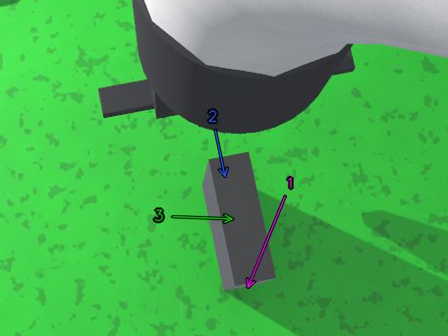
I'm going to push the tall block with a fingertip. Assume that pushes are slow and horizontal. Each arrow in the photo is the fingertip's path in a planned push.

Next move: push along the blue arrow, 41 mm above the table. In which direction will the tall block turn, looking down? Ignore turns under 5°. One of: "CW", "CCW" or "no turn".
no turn
